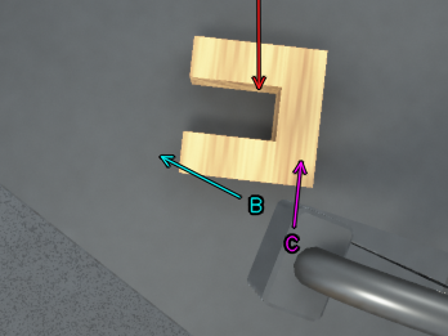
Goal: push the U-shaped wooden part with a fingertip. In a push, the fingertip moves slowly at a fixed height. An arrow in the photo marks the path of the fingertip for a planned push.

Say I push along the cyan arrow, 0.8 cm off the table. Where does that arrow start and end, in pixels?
From (239, 197) to (161, 156)

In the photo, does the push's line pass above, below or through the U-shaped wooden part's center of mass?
Below it

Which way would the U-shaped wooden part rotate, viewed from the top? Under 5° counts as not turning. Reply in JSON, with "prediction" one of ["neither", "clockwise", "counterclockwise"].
{"prediction": "clockwise"}
